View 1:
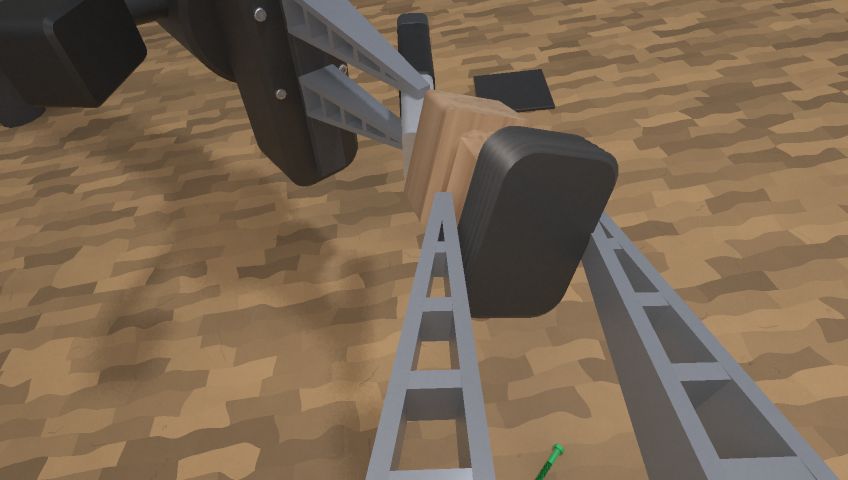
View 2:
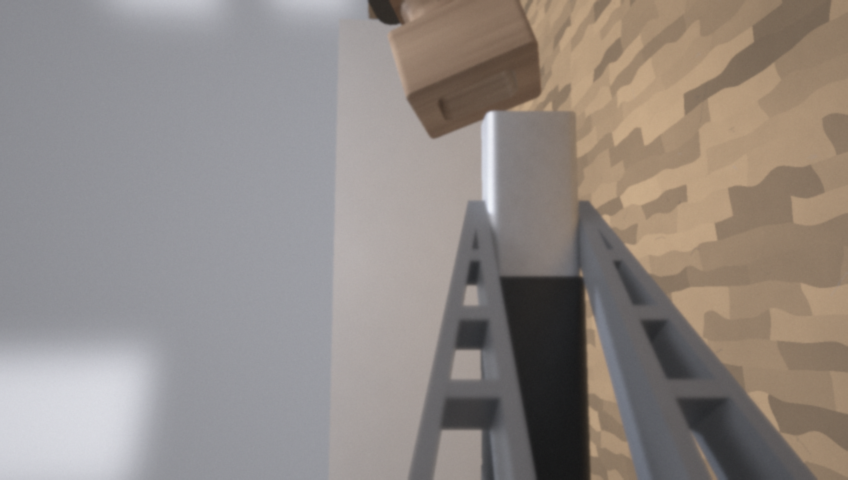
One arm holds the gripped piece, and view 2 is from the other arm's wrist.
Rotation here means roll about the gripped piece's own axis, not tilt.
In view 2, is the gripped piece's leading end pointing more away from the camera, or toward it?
Toward
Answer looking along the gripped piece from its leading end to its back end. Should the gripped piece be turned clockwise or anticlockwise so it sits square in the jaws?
Clockwise
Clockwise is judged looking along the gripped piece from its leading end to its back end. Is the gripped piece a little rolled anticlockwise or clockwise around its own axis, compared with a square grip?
Anticlockwise
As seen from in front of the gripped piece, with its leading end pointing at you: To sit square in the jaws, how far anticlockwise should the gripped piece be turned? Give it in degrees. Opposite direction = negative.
-12
